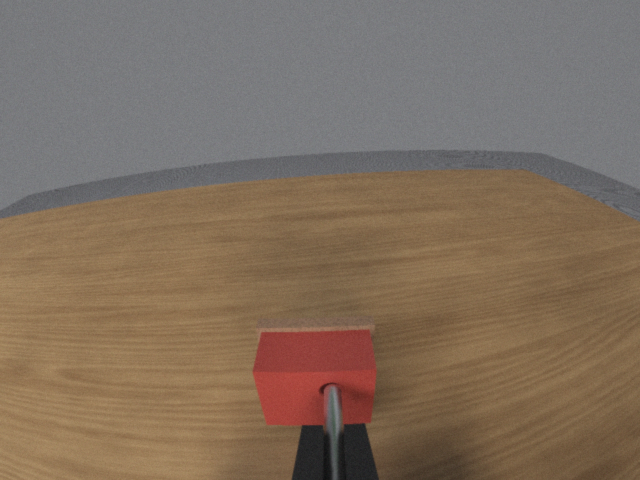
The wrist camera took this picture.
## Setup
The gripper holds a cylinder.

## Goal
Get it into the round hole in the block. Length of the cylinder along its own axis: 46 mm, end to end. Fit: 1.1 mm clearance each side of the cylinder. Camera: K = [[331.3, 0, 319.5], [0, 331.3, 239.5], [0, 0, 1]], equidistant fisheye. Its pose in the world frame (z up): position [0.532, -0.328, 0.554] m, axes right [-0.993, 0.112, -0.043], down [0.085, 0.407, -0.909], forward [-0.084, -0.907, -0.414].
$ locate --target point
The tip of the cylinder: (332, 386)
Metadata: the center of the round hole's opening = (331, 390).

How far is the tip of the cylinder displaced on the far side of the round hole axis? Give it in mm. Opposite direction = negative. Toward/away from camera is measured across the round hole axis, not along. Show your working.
Leading end at (332, 386), round hole at (331, 390)
Gap along the axis ≈ 1.0 mm
Pushed straight in, it lands at (332, 384)
Its miss has a component of 6.8 px towards the camera
Scale that way ≈ 1.65 px/mm
Offset = 6.8 / 1.65 = 4.1 mm
So: -4.1
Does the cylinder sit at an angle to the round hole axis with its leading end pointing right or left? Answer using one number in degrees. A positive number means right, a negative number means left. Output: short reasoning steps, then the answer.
Leading end at (332, 386)
30 mm back along its center line: (334, 456)
If it were straight, that would be at (334, 456)
The difference has a component of 0.0 px right
At about 3.25 px/mm, that's 0.0 / 3.25 = 0.0 mm
Its rear end leans asin(0.0 / 30) = 0° that way
So: 0
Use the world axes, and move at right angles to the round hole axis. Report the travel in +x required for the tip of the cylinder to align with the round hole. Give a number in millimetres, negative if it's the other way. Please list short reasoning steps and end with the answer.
Move right ≈ -0.3 mm, along [-0.99, 0.12, 0.00]
Move away from the camera ≈ 4.1 mm, along [0.00, 0.00, -1.00]
x: -0.3 × -0.99 + 4.1 × 0.0 = 0.3 mm
So: +0.3
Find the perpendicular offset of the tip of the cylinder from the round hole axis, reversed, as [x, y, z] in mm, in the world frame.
[0.3, 0.0, -4.1]
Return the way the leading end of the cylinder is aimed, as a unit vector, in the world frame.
[-0.12, -0.99, 0.00]
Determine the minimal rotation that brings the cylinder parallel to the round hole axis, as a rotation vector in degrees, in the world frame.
[0, 0, 0]
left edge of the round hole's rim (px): (320, 391)
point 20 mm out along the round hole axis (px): (332, 434)
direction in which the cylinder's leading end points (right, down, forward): [0.01, -0.41, 0.91]
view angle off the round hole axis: 51 degrees
